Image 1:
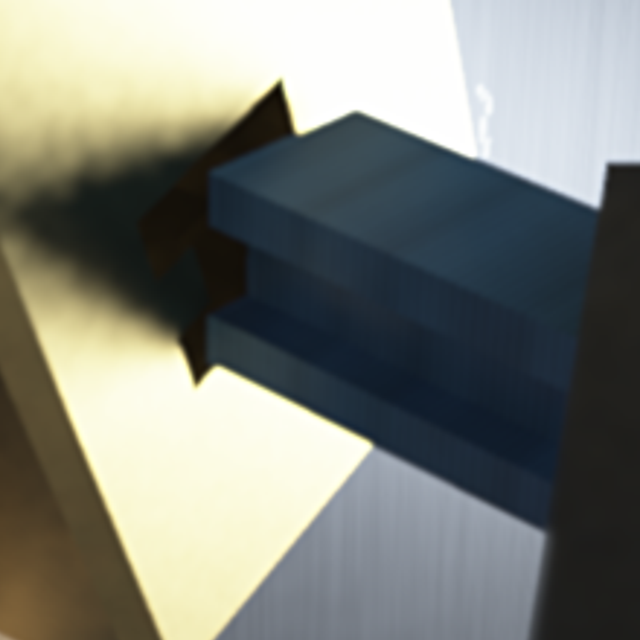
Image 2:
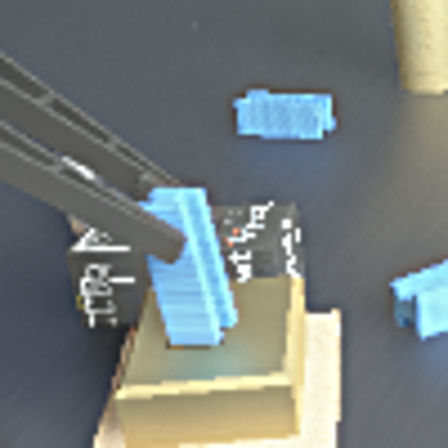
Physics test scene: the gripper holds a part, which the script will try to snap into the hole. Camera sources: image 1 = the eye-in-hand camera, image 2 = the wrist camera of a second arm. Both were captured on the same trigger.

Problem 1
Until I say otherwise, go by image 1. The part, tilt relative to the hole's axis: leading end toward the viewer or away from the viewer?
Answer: Away

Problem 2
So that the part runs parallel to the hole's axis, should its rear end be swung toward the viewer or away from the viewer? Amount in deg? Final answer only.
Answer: 3° away

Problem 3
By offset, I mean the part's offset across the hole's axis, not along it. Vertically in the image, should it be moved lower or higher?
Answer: Lower

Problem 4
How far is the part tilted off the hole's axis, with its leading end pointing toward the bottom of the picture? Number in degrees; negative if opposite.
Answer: -4

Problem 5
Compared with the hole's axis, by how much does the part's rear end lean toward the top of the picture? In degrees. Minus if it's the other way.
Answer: -4

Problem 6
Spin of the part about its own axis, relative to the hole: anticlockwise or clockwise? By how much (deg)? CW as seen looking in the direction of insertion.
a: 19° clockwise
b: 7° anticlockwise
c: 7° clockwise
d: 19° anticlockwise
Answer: a

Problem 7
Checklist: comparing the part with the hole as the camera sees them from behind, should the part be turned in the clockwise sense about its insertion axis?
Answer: No

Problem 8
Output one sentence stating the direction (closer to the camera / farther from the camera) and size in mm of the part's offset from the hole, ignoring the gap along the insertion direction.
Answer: The part is 2.1 mm farther from the camera.

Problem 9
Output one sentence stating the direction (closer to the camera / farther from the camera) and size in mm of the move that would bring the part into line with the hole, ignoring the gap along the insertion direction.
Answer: Move it 2.1 mm closer to the camera.
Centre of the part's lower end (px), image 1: [275, 230]
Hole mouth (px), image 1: [238, 234]
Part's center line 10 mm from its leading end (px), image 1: [429, 301]
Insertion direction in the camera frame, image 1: [-0.86, -0.33, 0.40]
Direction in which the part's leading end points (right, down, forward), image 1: [-0.81, -0.38, 0.44]
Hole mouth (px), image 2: [197, 335]
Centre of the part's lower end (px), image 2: [204, 333]
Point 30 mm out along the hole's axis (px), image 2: [171, 198]
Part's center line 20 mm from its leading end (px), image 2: [180, 245]
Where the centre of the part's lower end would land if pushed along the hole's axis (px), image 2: [205, 336]
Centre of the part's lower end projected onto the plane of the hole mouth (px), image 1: [265, 227]

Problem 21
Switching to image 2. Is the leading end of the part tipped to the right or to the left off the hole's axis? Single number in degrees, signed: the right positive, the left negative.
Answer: +5
